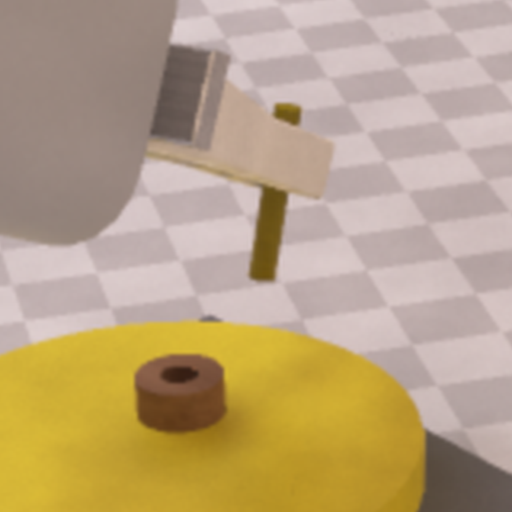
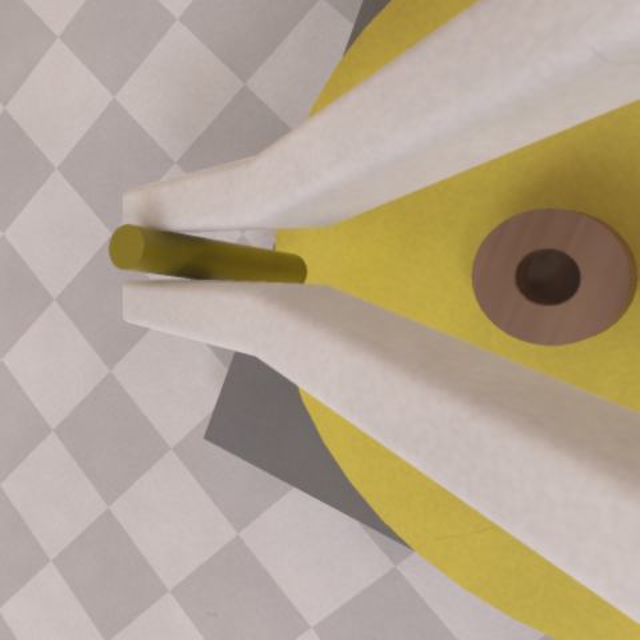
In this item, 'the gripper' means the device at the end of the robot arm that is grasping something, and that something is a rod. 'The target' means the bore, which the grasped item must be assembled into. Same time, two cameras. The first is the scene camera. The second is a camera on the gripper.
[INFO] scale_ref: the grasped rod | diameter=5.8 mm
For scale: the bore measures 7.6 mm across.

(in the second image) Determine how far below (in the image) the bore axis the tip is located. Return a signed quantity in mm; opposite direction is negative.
-0.3

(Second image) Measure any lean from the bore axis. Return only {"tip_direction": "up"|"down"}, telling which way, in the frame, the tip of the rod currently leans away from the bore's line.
{"tip_direction": "down"}

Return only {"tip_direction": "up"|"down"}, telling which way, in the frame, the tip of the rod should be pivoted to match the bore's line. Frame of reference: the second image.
{"tip_direction": "up"}
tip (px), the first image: (261, 277)
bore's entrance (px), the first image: (179, 374)
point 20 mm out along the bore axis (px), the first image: (173, 283)
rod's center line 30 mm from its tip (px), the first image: (283, 136)
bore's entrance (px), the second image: (547, 277)
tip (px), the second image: (289, 272)
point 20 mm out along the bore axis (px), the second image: (515, 279)
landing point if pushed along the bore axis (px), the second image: (308, 272)
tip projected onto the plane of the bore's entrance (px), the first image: (263, 311)

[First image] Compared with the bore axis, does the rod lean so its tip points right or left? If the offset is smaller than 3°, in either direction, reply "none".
left

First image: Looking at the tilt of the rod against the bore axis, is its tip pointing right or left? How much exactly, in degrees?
left, 11°

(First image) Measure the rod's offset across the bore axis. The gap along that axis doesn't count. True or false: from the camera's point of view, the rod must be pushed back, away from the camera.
False

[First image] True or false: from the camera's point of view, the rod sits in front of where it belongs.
False
